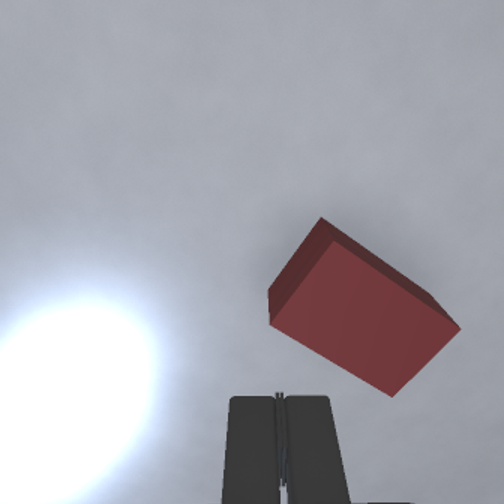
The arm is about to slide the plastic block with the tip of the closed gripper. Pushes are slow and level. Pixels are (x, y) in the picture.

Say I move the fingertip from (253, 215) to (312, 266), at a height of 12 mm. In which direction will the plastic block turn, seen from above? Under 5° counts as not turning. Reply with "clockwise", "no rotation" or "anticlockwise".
no rotation
